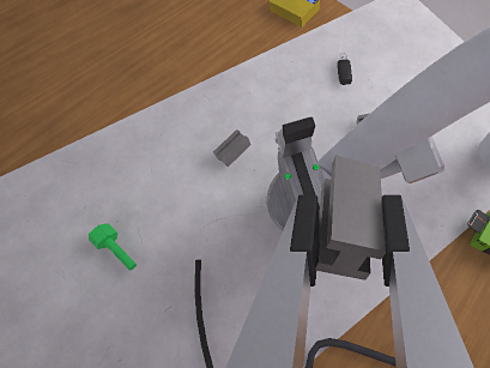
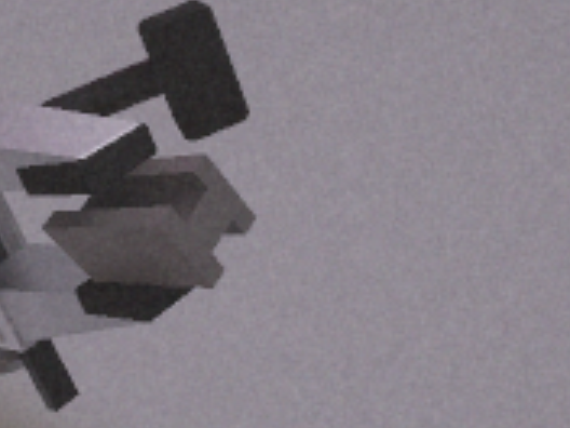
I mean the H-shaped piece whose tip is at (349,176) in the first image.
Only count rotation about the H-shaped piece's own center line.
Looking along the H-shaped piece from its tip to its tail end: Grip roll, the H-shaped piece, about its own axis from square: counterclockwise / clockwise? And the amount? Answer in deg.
20.0° counterclockwise
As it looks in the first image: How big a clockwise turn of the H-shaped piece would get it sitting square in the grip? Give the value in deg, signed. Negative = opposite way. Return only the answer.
-20.0
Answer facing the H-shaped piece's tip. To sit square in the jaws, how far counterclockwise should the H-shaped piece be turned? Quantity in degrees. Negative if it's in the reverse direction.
-20.0
